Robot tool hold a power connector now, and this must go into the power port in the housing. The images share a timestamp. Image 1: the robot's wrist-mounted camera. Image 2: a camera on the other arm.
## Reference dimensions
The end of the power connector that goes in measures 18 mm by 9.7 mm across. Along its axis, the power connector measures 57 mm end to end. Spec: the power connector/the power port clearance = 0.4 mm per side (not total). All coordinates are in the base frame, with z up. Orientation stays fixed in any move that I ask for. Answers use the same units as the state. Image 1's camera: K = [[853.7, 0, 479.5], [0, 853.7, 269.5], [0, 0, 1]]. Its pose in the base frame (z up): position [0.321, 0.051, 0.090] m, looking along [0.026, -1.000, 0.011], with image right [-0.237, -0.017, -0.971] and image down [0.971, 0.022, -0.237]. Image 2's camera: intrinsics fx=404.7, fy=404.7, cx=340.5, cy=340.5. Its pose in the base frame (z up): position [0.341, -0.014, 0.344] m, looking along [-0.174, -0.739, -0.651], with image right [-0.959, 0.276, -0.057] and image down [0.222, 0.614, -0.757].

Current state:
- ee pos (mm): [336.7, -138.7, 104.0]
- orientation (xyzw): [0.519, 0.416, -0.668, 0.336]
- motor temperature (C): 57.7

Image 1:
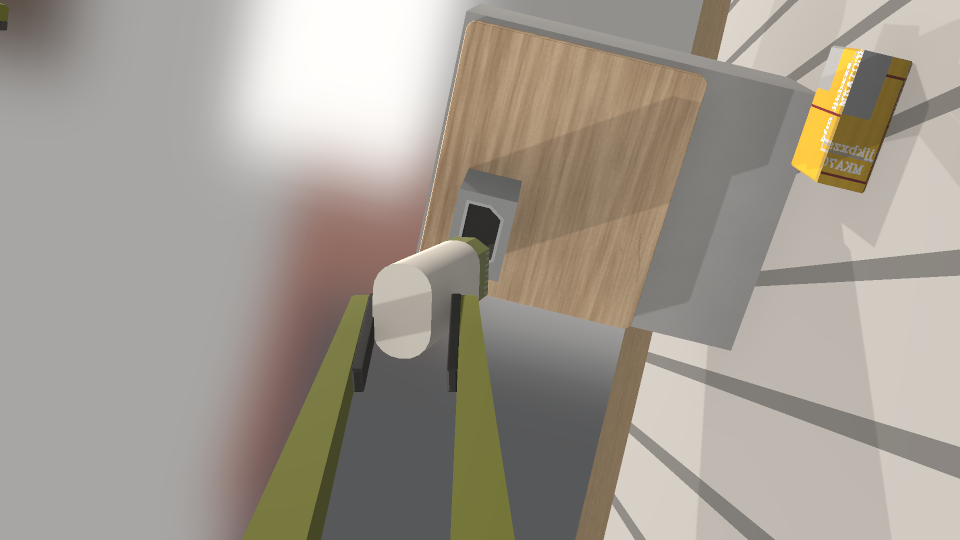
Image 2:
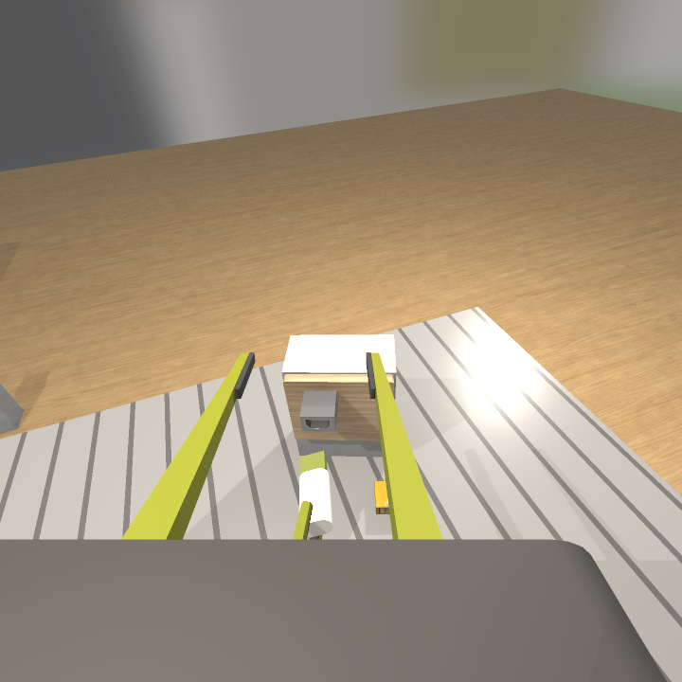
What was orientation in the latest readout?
[0.519, 0.416, -0.668, 0.336]
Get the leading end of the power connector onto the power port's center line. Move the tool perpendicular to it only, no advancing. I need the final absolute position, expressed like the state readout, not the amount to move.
[336.6, -138.7, 104.8]
